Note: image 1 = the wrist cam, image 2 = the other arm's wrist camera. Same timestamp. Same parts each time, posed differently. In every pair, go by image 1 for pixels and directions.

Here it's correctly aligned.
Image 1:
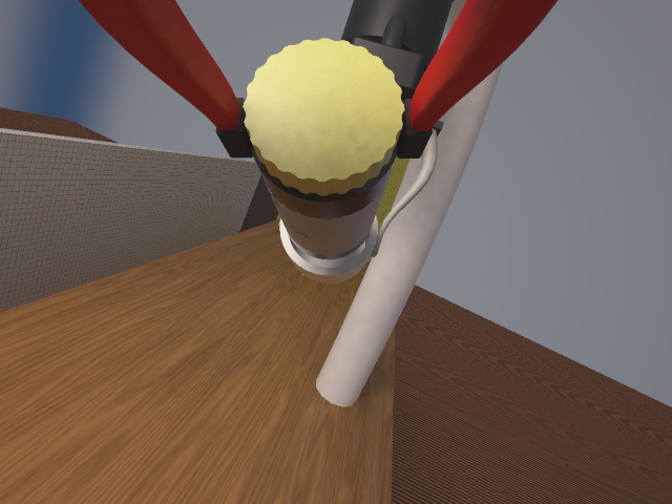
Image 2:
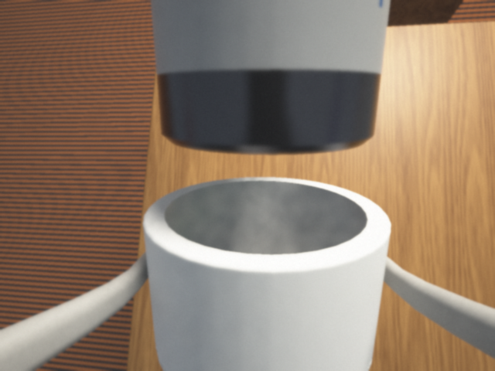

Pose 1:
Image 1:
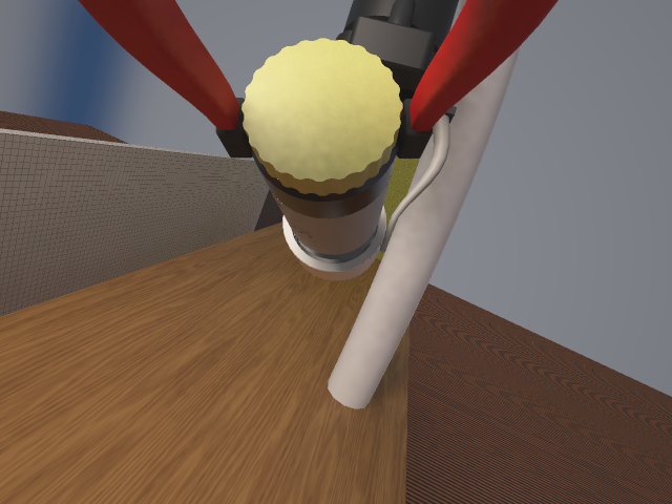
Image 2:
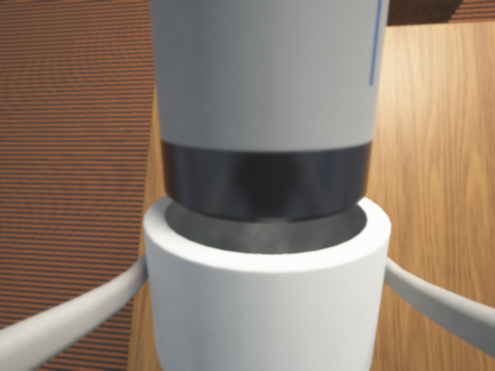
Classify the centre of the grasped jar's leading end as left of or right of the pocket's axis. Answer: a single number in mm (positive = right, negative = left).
0
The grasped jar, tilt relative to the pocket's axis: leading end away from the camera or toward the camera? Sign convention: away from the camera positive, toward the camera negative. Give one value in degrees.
0

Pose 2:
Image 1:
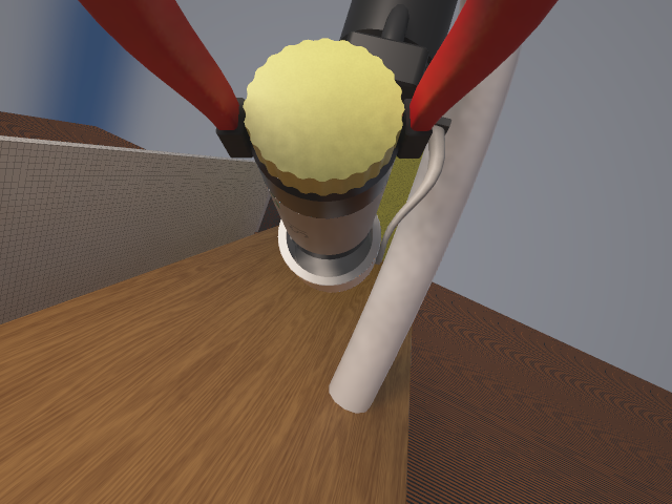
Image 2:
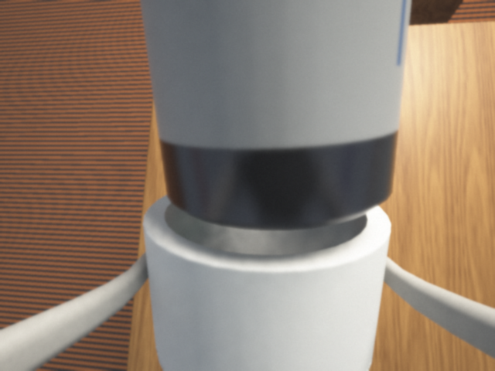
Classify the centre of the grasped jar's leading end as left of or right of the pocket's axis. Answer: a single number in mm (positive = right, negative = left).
2
